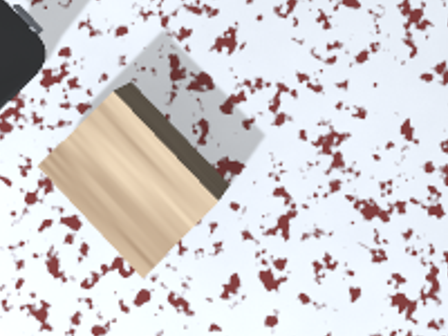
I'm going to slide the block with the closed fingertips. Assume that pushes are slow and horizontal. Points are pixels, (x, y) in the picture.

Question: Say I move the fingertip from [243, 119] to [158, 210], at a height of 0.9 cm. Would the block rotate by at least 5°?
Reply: Yes.
